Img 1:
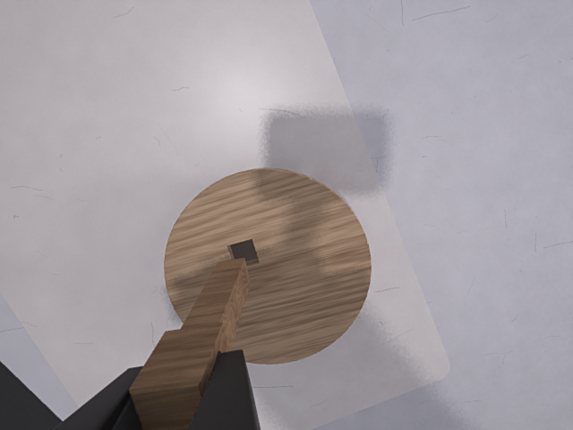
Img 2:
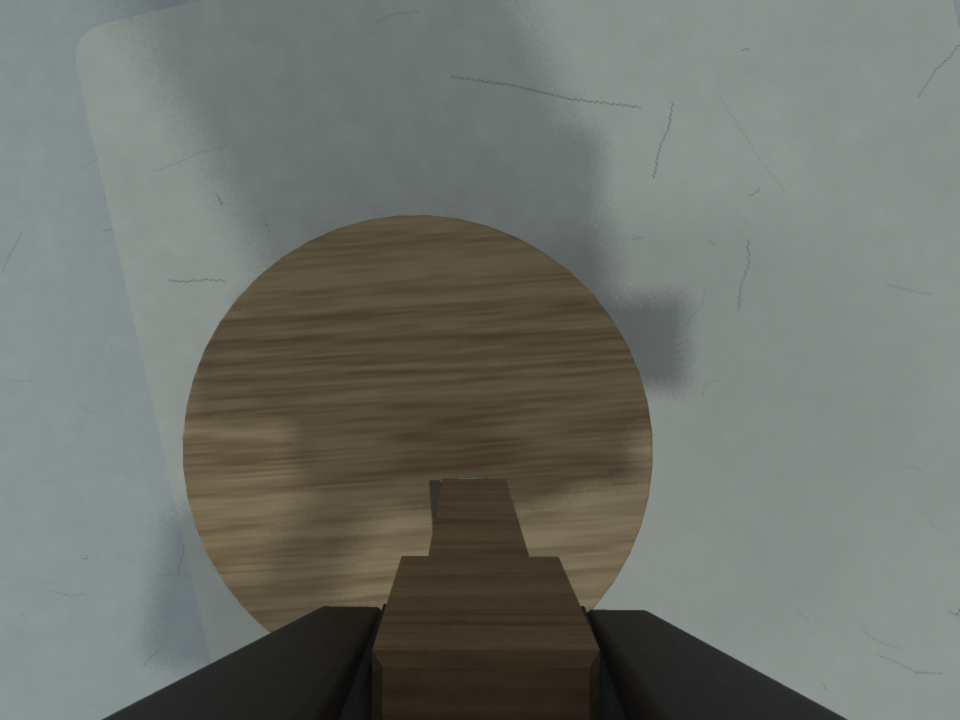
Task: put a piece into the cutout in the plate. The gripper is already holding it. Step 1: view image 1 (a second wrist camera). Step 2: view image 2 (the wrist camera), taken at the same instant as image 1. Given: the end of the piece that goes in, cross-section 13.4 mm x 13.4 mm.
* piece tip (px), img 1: (234, 272)
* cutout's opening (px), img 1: (243, 254)
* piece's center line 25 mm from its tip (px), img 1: (224, 295)
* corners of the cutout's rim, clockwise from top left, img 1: (226, 246), (252, 239), (259, 262), (234, 269)
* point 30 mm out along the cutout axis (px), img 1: (237, 276)
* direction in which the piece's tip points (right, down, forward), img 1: [0.03, -0.24, 0.97]
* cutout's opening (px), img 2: (460, 507)
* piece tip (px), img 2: (473, 510)
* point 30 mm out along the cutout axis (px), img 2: (451, 542)
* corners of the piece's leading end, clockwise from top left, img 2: (442, 478), (505, 479), (505, 542), (441, 542)
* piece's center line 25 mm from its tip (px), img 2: (475, 542)
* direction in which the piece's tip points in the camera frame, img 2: [-0.02, -0.01, 1.00]
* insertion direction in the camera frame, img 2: [0.03, -0.01, 1.00]
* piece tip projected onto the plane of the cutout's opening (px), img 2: (476, 495)
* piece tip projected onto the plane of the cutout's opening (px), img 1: (237, 261)
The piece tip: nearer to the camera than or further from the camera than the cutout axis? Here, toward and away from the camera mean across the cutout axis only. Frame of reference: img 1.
further
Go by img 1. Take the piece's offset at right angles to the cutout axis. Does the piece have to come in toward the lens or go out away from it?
in
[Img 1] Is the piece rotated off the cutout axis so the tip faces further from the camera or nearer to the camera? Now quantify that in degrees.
1.5° nearer
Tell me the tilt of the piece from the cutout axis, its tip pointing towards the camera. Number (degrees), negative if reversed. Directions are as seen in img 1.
+1.5
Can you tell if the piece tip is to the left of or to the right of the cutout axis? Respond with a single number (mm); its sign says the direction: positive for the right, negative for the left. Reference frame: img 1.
-2.0
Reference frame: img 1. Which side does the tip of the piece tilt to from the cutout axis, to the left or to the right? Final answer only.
right
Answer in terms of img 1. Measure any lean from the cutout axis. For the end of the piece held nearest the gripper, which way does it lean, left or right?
left
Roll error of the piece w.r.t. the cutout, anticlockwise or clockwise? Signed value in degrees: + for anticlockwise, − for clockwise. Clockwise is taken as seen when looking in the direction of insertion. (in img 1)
-4.9
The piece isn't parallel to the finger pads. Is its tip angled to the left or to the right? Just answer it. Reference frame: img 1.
right
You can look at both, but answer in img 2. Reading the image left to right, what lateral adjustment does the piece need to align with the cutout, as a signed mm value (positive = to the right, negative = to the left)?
-3.8 mm
